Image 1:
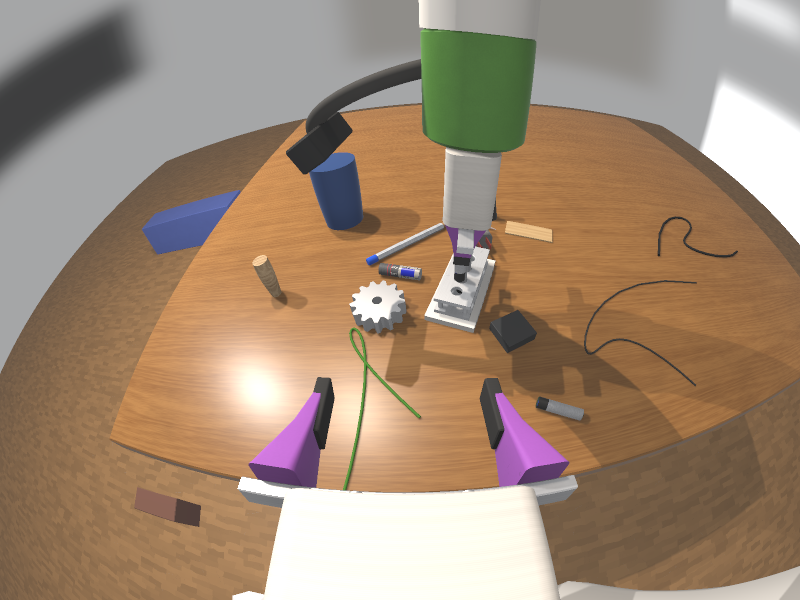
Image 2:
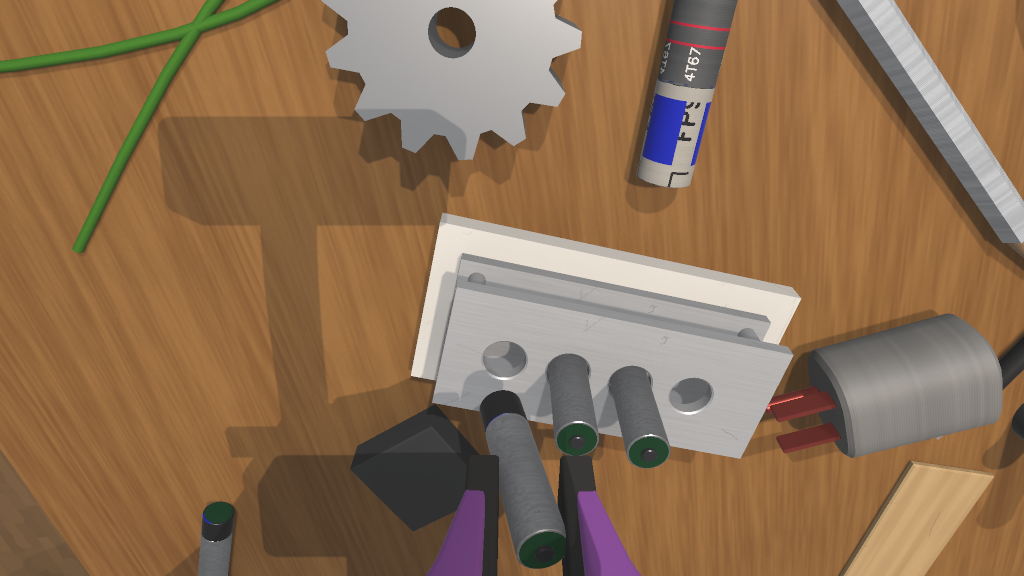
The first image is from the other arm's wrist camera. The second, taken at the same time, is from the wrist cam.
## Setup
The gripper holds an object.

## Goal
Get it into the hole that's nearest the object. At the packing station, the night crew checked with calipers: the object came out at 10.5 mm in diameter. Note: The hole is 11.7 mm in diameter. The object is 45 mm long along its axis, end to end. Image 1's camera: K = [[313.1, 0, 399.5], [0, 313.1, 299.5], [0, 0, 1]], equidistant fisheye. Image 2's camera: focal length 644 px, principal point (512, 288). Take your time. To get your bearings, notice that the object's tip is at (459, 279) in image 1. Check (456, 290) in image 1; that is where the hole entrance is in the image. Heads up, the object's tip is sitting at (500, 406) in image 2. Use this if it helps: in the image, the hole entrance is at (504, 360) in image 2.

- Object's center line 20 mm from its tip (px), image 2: (517, 462)
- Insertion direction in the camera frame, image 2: [0.00, -0.46, 0.89]
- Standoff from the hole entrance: 17.4 mm
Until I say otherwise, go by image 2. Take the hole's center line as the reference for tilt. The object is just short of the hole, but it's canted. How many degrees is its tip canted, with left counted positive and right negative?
+12°
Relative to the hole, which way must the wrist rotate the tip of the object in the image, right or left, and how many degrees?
Right, 12 degrees
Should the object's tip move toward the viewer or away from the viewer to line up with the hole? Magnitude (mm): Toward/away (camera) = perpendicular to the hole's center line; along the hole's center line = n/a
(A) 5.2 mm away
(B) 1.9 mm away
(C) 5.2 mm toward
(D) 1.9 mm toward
D
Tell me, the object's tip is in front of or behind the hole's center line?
Behind
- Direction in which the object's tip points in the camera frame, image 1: [0.06, 0.80, 0.60]
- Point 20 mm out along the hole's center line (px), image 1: (457, 276)
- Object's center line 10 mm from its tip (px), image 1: (459, 270)
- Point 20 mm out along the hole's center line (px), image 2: (503, 407)
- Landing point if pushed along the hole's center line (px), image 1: (458, 291)
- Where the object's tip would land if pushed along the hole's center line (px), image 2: (501, 366)
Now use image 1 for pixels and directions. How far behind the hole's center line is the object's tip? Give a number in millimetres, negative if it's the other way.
-0.9
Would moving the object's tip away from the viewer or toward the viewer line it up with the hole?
Away
